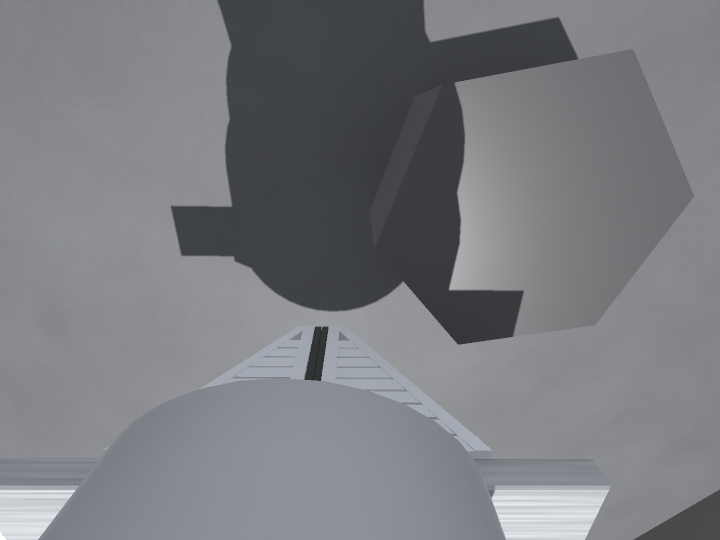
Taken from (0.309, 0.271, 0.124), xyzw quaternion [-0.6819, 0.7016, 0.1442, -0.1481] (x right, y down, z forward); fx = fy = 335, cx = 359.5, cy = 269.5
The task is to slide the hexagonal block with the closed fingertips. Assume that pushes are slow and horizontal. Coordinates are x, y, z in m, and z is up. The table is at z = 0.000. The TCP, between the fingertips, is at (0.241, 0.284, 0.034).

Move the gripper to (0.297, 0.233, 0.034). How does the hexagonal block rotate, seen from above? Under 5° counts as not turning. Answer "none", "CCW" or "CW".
CW

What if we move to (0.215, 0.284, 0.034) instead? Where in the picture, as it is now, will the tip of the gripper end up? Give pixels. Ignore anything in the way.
(327, 407)
